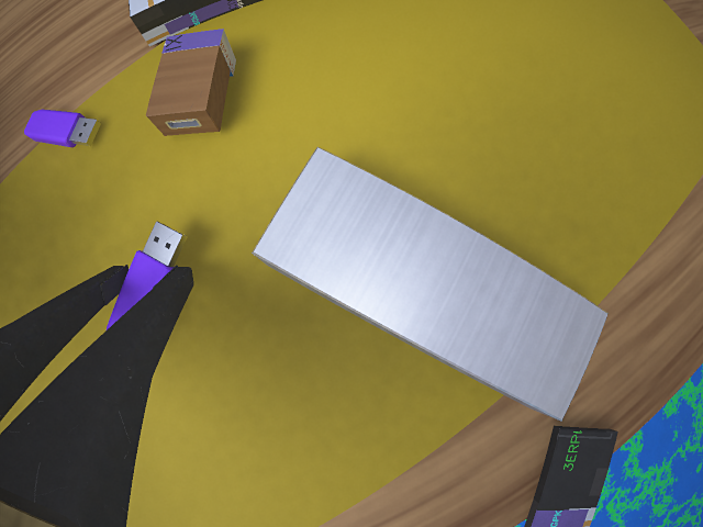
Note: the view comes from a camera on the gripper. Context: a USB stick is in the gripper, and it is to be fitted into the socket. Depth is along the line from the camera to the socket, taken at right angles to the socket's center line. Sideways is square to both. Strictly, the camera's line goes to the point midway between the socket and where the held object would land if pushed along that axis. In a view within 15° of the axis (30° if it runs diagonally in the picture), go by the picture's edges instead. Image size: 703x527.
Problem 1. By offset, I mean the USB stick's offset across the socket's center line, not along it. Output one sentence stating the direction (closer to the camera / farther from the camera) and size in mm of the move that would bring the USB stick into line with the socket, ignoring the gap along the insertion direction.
Move it 3.6 mm farther from the camera.

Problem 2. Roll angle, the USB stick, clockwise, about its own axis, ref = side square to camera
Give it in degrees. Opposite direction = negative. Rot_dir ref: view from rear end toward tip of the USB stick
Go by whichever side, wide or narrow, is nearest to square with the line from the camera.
-28

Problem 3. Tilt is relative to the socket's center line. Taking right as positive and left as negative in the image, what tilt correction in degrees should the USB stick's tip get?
-20°

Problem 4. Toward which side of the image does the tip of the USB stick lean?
Right

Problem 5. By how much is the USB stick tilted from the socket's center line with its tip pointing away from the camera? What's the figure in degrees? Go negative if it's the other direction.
-16

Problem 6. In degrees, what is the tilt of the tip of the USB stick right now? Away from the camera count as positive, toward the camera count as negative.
-16°
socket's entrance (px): (183, 123)
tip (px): (172, 228)
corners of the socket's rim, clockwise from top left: (166, 122), (195, 119), (199, 125), (171, 128)
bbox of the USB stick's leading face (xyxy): [156, 220, 188, 236]
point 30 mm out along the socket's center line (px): (171, 197)
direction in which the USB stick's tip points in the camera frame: [0.43, -0.90, 0.05]
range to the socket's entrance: 15.9 cm
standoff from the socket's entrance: 42.4 mm
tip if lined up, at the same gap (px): (167, 230)
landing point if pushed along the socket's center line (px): (188, 120)
